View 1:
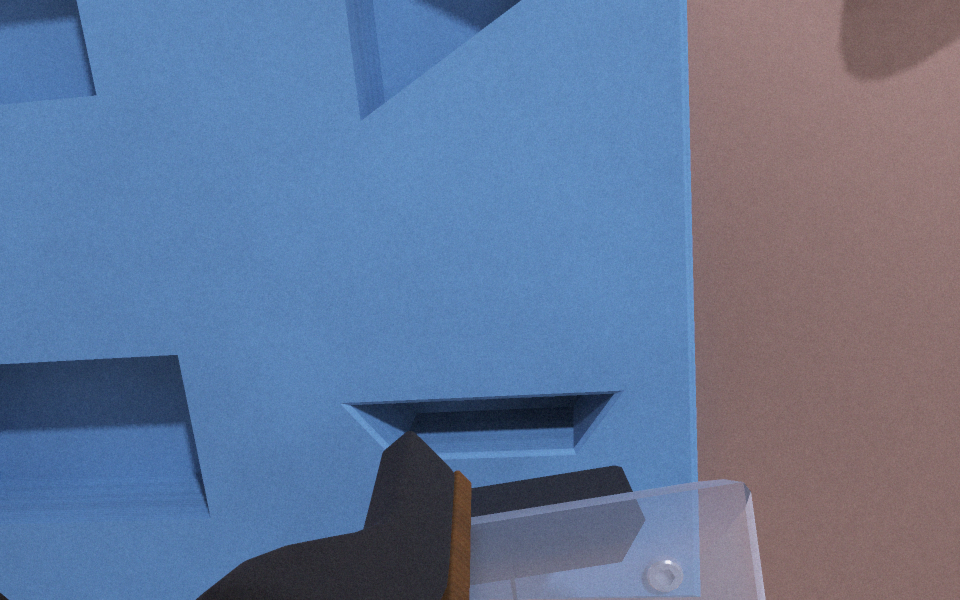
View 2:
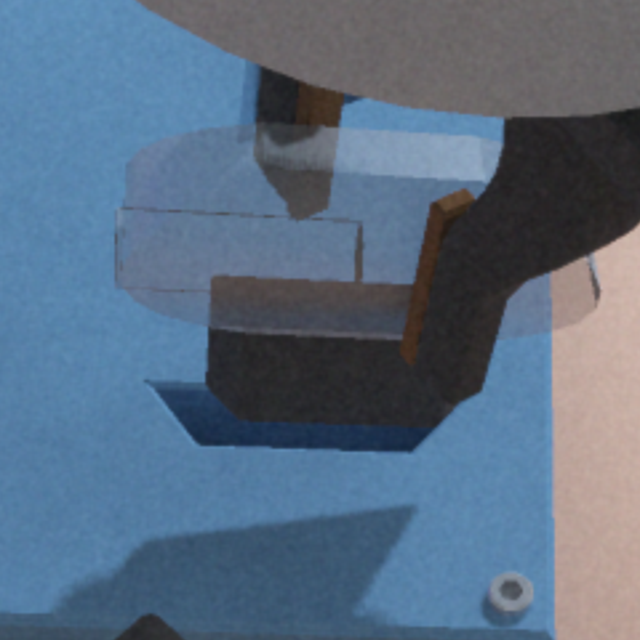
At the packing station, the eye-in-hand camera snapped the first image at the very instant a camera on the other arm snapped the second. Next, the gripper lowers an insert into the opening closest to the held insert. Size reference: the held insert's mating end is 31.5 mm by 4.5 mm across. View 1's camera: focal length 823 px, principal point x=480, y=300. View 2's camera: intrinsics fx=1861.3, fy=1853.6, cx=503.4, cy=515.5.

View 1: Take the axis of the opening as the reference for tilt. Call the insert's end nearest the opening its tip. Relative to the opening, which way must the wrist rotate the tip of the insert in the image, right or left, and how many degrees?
Right, 3 degrees
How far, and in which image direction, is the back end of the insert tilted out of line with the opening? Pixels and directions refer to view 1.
3° to the right
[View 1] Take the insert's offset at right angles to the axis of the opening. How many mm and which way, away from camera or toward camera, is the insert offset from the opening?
5 mm away from the camera.
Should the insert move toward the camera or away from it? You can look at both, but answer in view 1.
toward
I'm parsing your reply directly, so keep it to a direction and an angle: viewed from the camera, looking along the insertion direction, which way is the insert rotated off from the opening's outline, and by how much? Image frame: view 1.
counterclockwise 5°
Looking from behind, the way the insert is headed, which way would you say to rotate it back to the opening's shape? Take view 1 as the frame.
Clockwise.
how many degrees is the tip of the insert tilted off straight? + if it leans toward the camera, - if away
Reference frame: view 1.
-9°
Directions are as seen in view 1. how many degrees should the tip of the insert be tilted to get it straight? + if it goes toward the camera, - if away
+9°
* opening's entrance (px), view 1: x=481, y=427
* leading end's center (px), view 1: x=509, y=497
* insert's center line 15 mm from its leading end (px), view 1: x=511, y=544
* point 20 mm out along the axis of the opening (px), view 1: x=465, y=495
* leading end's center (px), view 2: x=337, y=411
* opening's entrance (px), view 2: x=306, y=418
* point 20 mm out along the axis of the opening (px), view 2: x=301, y=321
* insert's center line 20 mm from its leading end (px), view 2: x=354, y=291
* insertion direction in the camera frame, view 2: [-0.06, 0.53, 0.85]
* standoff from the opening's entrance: 0.010 m
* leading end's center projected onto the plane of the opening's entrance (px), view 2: x=338, y=458
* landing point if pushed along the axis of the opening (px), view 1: x=514, y=462
